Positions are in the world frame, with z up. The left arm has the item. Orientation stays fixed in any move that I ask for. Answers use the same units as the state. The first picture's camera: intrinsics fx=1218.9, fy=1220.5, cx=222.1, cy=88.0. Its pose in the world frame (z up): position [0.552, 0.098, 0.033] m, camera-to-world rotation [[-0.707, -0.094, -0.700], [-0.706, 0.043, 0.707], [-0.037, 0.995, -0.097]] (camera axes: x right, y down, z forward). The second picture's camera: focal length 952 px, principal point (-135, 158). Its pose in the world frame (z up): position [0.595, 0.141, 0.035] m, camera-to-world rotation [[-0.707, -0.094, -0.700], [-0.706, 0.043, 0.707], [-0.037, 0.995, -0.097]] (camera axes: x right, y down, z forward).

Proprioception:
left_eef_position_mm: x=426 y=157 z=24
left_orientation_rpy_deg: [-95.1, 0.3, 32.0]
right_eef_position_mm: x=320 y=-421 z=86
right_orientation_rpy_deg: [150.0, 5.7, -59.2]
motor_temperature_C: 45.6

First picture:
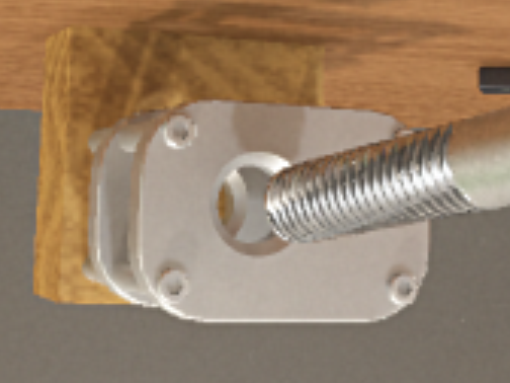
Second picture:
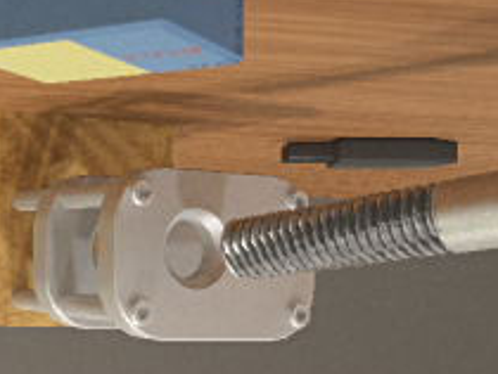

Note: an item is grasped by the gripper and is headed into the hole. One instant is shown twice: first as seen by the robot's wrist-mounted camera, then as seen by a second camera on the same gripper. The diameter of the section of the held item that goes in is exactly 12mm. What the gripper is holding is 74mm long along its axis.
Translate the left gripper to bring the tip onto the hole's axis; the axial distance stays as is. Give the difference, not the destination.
x=2 y=1 z=0
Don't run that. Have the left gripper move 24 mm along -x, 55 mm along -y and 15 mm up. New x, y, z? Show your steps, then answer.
Now at x=426 y=157 z=24
Move by x=-24 y=-55 z=15
x: 426 - 24 = 402
y: 157 - 55 = 102
z: 24 + 15 = 39
So: x=402 y=102 z=39
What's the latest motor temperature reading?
45.6 C
